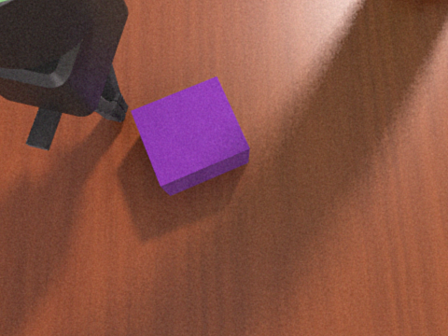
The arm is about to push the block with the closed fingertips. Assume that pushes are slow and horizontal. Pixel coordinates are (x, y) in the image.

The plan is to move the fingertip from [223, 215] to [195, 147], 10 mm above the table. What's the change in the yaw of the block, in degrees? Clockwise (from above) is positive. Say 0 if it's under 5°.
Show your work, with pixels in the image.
In the image, it goes mostly up.
The center of mass is at [192, 138]. Projected to the push's height, it's at [194, 142].
The push's line passes through the center of mass.
Pushing up, through the center of mass, slides it with almost no turn.
Answer: 0
